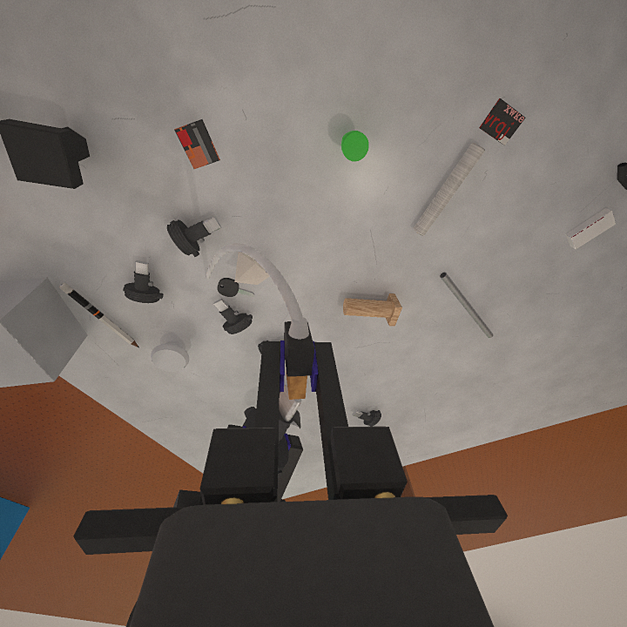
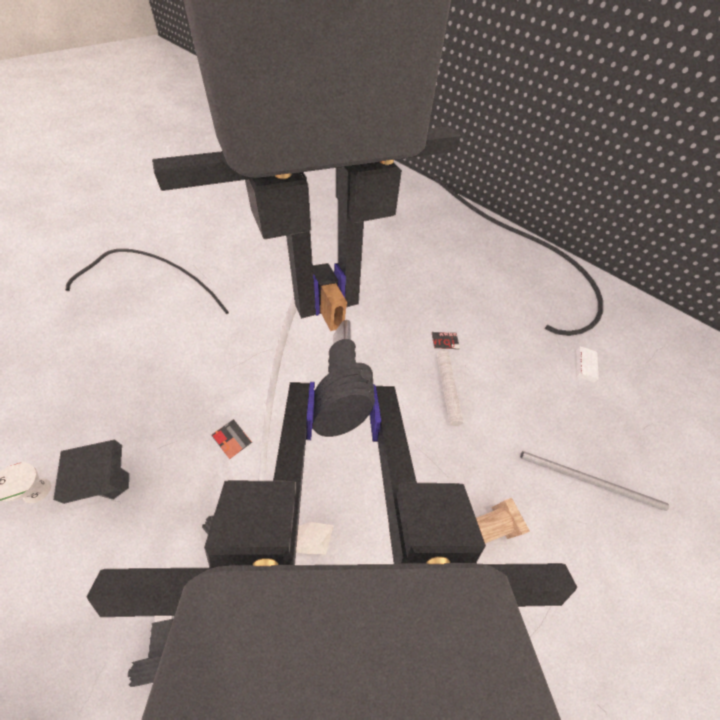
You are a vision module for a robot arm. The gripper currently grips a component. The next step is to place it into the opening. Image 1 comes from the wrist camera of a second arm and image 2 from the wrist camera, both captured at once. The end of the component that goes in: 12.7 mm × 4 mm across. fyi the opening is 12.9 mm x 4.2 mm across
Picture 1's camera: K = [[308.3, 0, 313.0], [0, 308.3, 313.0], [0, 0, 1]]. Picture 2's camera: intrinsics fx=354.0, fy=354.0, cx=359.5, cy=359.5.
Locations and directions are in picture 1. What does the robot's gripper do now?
Tilt the component's tail end 21.2 degrees right, pivoting on its tip. Turn it 23.2 degrees counterclockwise, as seen from its tail end. Move the component 1 mm right and 2 mm to the near side. Then slide it straight in.
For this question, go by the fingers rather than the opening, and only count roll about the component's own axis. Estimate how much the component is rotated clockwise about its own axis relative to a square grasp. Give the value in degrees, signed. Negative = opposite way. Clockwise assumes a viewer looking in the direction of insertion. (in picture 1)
23.2
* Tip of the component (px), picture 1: (293, 392)
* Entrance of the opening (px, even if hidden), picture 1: (295, 386)
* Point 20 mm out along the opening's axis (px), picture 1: (293, 416)
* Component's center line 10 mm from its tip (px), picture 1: (285, 406)
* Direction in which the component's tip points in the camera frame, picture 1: [0.43, -0.79, -0.43]
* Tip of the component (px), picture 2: (342, 328)
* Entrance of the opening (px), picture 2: (338, 317)
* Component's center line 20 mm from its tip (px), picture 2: (341, 363)
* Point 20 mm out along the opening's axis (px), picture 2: (355, 348)
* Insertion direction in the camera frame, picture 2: [-0.39, -0.72, 0.58]
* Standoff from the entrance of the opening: 6 mm
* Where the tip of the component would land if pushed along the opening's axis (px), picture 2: (337, 320)
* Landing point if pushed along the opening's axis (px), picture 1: (294, 383)
